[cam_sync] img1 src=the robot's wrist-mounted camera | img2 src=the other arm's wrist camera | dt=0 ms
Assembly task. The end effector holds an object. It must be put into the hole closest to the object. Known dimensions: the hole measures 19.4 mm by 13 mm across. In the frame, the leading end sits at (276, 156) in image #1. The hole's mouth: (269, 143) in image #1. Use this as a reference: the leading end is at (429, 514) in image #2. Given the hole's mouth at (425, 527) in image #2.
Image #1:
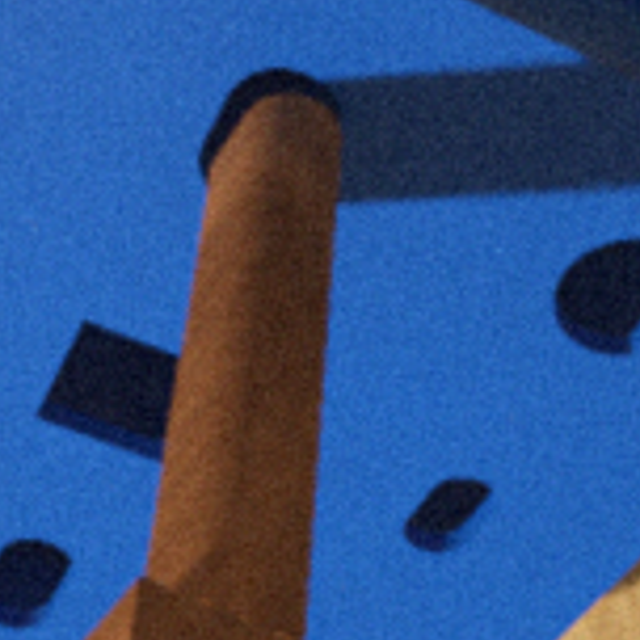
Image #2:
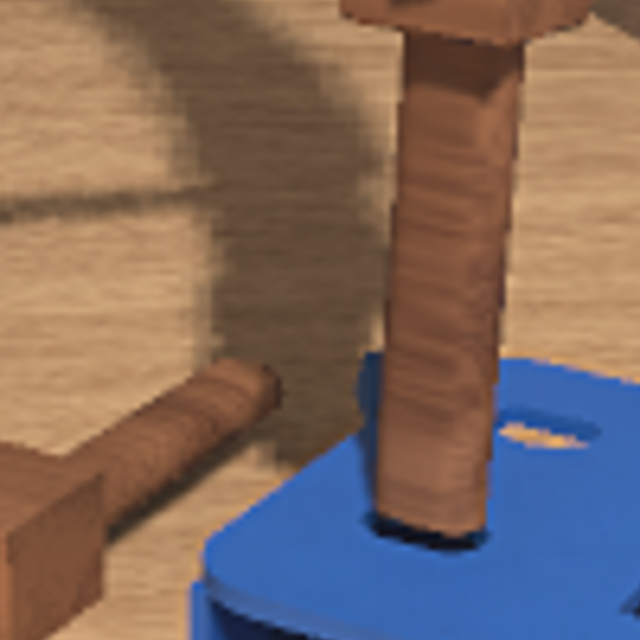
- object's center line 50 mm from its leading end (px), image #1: (235, 497)
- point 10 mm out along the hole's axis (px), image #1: (262, 199)
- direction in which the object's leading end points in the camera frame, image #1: [0.06, -0.74, 0.68]
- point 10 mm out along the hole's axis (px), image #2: (430, 464)
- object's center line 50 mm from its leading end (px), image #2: (453, 182)
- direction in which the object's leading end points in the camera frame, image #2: [-0.08, 0.90, 0.42]
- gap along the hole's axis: 1.8 mm
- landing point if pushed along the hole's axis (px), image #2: (428, 525)
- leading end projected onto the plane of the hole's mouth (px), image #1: (277, 147)
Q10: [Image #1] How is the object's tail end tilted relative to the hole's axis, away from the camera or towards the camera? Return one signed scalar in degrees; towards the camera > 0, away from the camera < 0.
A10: 0
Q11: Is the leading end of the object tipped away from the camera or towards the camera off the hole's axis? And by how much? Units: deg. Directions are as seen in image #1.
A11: 0°
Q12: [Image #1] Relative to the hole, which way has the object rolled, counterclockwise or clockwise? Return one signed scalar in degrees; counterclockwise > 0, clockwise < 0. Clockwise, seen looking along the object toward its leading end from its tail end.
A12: -6
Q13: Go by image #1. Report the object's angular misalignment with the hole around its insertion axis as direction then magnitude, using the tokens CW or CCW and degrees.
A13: CW 6
